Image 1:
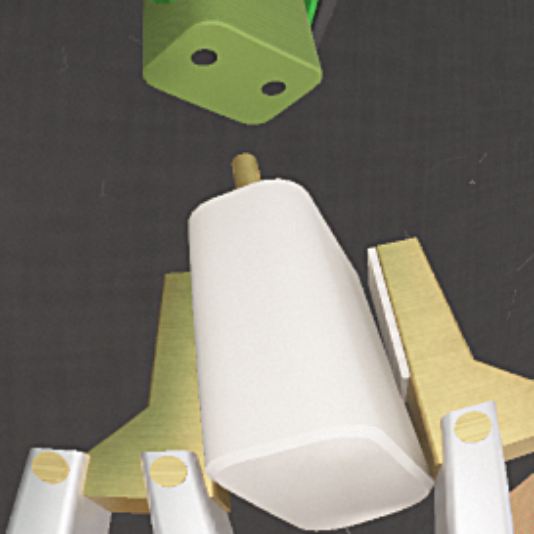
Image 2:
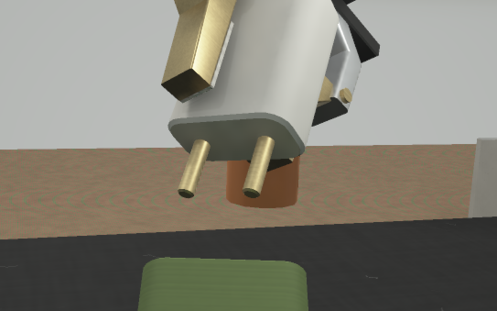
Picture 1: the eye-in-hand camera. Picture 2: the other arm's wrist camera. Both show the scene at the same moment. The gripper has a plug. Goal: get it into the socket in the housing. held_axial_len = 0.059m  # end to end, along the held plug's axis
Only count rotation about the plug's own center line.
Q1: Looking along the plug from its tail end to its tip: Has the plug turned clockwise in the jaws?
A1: No
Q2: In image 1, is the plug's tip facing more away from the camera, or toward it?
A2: Away
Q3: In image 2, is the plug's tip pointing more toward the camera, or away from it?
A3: Toward
